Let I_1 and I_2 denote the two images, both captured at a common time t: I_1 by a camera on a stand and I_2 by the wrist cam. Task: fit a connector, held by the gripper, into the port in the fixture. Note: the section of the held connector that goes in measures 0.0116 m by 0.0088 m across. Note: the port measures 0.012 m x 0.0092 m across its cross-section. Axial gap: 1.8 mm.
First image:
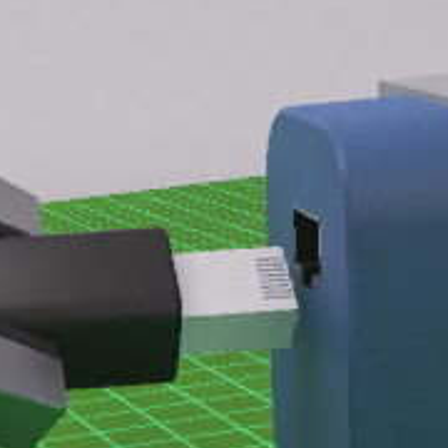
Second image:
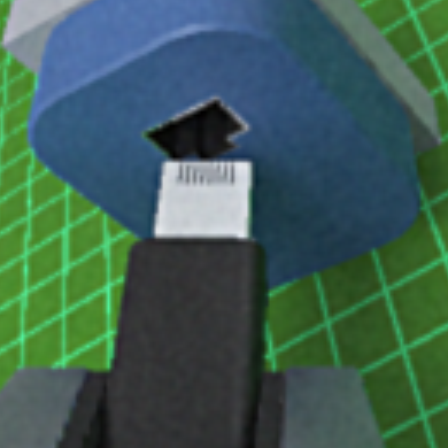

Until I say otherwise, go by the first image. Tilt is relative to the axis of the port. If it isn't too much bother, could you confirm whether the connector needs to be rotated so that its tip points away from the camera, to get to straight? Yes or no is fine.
Yes
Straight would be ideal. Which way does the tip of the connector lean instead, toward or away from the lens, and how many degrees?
Toward the lens, 1.9°
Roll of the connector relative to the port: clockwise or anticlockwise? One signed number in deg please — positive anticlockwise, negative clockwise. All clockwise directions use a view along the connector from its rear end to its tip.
-32.1
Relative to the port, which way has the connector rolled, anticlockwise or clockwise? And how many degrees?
Clockwise, 32.1 degrees
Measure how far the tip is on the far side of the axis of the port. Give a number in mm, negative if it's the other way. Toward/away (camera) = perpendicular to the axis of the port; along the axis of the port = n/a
4.0
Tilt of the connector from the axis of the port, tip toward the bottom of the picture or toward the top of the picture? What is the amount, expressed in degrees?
Down, 1.8 degrees
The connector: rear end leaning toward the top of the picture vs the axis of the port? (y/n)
Yes
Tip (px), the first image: [288, 296]
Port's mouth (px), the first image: [306, 243]
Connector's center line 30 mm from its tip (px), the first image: [53, 312]
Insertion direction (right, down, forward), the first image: [0.99, -0.11, 0.04]
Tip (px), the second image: [209, 176]
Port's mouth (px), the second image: [195, 131]
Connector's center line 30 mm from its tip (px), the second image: [190, 378]
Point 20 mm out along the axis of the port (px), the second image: [188, 256]
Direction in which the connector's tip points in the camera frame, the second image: [0.00, -0.69, 0.72]
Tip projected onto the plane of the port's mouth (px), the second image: [209, 165]
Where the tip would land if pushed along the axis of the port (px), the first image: [302, 295]
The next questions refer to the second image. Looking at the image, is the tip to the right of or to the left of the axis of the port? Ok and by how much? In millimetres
Right, 2.2 mm
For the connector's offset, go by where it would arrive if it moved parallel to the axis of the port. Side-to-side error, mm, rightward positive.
2.2 mm
